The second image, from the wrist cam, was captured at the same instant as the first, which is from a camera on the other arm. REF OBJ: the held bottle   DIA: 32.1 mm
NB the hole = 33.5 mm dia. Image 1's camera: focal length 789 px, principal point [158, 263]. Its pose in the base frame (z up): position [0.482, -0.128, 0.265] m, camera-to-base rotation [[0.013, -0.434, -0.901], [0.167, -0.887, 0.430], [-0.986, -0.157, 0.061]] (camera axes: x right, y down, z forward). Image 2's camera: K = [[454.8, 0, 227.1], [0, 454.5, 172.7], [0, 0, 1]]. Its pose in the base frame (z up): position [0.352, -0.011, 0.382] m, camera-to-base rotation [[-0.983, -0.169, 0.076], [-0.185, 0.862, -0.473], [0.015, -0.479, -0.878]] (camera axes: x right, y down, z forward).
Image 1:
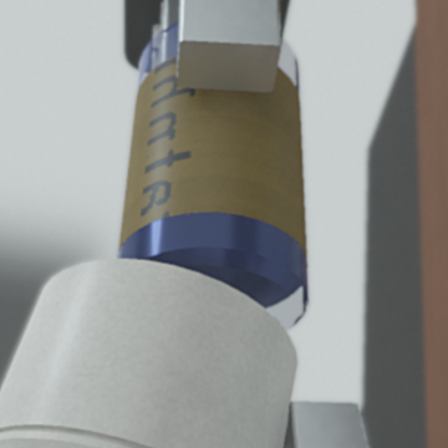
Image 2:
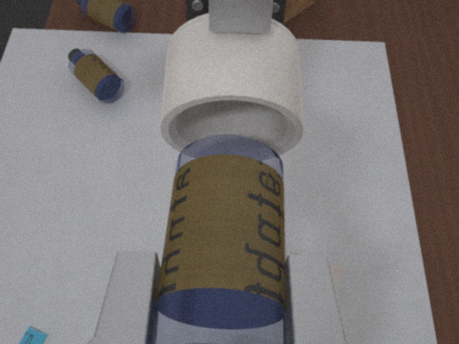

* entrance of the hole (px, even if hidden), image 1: [165, 341]
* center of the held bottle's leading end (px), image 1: [209, 312]
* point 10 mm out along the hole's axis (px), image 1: [180, 290]
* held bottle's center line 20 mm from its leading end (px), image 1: [213, 214]
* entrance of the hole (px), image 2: [231, 134]
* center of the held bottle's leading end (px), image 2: [230, 163]
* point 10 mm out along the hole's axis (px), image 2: [231, 164]
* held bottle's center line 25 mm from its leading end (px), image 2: [225, 238]
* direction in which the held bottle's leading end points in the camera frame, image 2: [0.06, -0.82, 0.56]
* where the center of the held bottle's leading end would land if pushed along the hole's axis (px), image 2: [230, 142]
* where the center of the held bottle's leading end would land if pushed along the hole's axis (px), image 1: [200, 349]
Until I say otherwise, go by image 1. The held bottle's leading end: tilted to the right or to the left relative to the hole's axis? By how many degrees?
11 degrees right
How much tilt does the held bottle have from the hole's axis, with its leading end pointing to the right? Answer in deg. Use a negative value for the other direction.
+11
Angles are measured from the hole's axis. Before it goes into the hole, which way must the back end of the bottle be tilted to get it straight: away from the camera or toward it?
The back end must be tilted 2° away from the camera.
